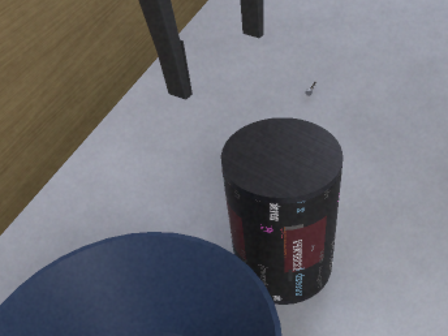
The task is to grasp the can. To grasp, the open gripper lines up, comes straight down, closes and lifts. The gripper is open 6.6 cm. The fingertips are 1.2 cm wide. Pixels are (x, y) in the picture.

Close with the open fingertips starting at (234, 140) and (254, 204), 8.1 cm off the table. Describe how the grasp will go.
A finger hits the can on the way in.
